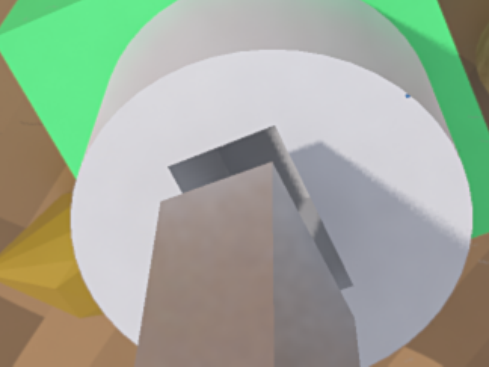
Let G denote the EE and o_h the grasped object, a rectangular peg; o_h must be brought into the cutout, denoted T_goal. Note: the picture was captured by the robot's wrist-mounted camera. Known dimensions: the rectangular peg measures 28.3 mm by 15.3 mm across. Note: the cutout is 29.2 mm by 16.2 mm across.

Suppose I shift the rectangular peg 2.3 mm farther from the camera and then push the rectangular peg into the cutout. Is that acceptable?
Not yet. Swing the rectangular peg's tail end 5° closer to the camera, pivoting on its tip. Then make that move, and push it straight in.

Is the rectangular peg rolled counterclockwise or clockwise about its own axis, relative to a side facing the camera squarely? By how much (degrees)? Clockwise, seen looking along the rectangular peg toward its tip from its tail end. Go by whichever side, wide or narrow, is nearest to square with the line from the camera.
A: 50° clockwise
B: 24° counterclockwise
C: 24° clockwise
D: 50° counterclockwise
B
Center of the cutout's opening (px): (263, 227)
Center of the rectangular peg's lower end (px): (261, 261)
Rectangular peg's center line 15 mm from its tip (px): (260, 351)
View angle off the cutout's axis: 35°
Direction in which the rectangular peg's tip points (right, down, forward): [0.01, -0.46, 0.89]

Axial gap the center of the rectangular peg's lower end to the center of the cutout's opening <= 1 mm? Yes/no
No
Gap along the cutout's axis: 10.9 mm
